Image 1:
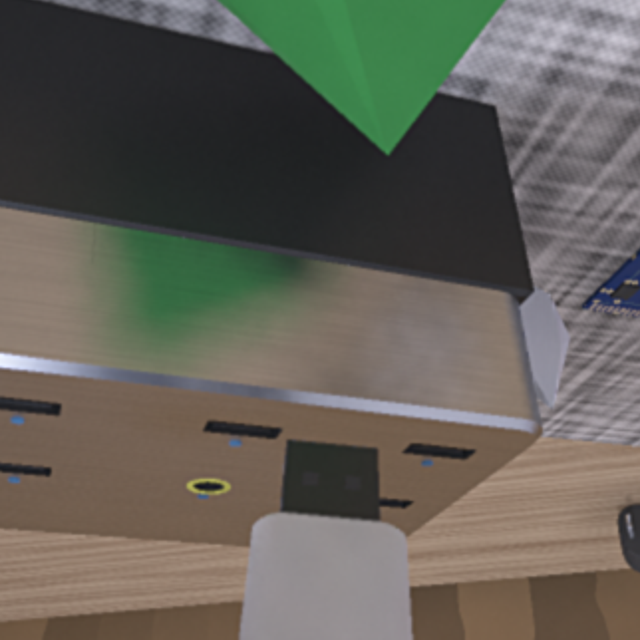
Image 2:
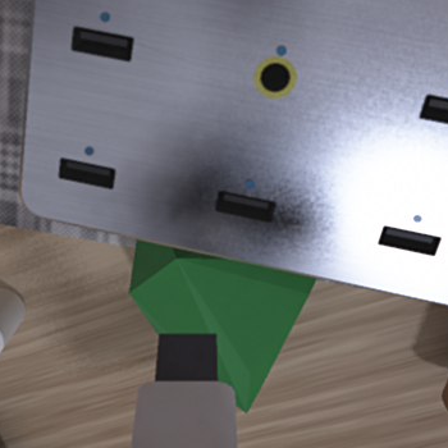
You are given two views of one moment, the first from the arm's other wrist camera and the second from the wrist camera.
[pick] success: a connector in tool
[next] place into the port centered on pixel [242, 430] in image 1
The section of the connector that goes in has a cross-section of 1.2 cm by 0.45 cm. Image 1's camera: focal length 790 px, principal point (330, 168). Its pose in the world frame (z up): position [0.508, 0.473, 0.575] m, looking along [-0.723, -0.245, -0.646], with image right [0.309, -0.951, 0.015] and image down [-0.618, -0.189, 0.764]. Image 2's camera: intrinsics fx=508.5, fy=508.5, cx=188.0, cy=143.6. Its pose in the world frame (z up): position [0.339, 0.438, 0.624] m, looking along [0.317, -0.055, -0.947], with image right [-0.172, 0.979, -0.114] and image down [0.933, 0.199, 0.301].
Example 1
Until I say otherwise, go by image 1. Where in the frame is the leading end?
(331, 453)

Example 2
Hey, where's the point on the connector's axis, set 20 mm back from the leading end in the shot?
(325, 607)

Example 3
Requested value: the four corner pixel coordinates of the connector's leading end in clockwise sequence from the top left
(286, 437), (378, 446), (373, 468), (284, 459)

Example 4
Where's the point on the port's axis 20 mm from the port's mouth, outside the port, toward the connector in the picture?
(235, 562)

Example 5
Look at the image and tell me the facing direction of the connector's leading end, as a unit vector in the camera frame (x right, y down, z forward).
[0.03, -0.55, 0.83]

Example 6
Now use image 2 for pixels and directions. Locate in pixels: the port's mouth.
(245, 206)

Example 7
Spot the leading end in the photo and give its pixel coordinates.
(188, 339)

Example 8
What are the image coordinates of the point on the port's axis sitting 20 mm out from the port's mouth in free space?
(244, 253)

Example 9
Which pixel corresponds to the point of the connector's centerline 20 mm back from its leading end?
(184, 439)

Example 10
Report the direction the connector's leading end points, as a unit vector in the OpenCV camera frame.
[0.03, -0.55, 0.83]

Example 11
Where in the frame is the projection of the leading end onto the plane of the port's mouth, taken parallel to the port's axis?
(194, 303)

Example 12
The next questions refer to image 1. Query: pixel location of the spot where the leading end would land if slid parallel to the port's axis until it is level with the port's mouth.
(329, 364)

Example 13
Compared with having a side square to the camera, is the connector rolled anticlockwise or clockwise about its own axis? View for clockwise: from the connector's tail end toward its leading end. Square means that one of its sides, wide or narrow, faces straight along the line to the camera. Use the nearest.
Clockwise

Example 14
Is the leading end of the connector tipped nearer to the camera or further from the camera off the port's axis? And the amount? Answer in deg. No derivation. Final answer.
Further, 16.2°

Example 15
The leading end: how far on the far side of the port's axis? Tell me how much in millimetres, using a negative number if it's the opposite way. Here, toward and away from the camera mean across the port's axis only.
-24.0

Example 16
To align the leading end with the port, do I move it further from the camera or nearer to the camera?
Further

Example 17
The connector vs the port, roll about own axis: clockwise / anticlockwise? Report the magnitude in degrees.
Anticlockwise, 11.5°

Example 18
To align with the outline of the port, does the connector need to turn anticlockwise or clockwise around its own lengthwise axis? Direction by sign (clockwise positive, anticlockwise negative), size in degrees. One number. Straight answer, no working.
+11.5

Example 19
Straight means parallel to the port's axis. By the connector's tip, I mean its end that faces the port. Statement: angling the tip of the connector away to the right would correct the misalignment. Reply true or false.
false

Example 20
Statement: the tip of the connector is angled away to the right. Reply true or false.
true

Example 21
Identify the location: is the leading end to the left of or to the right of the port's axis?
Right

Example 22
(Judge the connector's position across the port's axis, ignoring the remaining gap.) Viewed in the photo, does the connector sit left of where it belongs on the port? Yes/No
No

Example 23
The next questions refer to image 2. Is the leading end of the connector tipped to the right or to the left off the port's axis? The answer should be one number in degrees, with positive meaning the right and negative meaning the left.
-5.9

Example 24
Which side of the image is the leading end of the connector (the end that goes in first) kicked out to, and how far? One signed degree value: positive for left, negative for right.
5.9°
